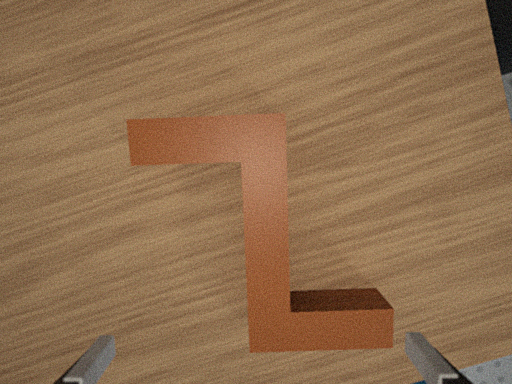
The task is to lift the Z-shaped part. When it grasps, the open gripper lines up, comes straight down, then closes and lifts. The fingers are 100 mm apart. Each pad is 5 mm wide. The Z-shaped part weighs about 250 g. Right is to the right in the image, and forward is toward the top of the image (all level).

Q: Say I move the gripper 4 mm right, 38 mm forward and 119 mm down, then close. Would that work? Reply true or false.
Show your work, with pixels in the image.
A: Open fingertips: (192, 188) and (335, 186)
Their height above the table: 13 mm
Way in: clear.
The fingers overlap it by 19 mm from their tips.
Width at the pads: 28 mm
Once gripped, the pads press on it head-on.
Weight: about 250 g
Center of mass: (265, 233), 31 mm horizontally from the middle of where it's gripped
The pads can hold that.
Answer: true

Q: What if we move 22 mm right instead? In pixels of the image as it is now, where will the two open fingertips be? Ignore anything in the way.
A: (179, 344) and (469, 341)

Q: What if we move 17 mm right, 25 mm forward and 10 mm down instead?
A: (168, 266) and (442, 263)

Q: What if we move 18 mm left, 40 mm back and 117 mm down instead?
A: (164, 294) and (302, 293)

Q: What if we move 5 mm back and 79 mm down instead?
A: (174, 269) and (342, 267)
